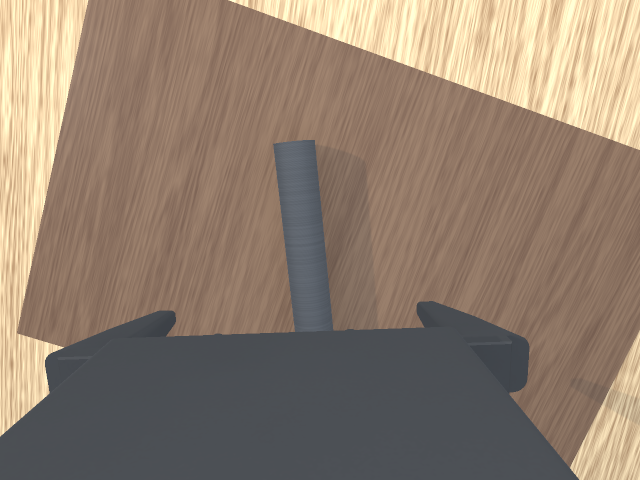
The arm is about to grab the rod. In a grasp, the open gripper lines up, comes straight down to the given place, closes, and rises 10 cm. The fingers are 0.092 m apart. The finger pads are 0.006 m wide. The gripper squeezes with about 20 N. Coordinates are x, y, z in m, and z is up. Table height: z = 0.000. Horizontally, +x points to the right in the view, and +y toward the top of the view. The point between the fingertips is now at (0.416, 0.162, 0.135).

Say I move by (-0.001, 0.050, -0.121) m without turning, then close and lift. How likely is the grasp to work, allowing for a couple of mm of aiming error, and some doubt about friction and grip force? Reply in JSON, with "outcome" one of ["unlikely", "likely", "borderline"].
{"outcome": "likely"}

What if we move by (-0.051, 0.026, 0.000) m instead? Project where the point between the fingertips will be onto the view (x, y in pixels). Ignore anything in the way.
(157, 246)

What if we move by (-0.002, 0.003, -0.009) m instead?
(293, 297)

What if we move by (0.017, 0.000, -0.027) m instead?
(336, 289)

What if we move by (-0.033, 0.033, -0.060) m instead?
(236, 209)
